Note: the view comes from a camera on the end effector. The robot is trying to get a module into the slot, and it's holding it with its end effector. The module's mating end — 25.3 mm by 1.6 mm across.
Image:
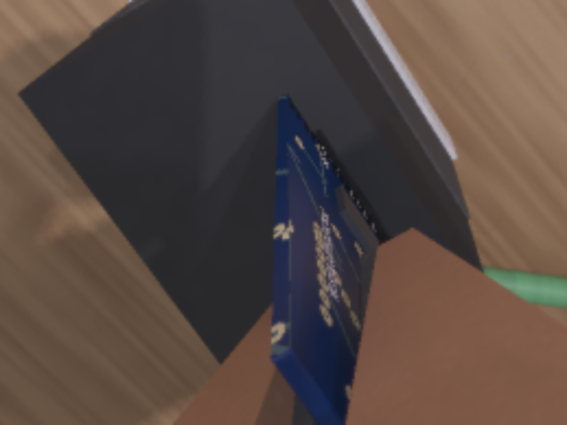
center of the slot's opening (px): [356, 203]
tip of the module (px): [326, 161]
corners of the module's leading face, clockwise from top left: [277, 98], [287, 92], [373, 222], [364, 228]
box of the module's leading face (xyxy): [277, 92, 373, 228]
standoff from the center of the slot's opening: 1 mm
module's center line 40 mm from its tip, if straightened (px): [311, 375]
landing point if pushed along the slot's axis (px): [326, 158]
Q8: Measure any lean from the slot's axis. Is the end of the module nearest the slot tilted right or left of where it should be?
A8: left
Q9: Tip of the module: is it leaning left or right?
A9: Left.
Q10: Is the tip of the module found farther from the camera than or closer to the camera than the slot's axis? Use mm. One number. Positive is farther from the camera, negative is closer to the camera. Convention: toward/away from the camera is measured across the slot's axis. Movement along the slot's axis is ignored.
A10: -7
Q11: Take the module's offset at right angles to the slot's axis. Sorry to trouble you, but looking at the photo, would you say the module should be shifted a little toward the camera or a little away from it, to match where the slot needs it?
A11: away
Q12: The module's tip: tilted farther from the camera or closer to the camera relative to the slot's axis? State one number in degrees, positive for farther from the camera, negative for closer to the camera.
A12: 4
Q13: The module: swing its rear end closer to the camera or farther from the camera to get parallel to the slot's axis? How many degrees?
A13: farther, 4°
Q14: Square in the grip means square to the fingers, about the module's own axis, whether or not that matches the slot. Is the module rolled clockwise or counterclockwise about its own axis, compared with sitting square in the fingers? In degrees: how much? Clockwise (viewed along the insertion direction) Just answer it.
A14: 0°
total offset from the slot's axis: 9 mm
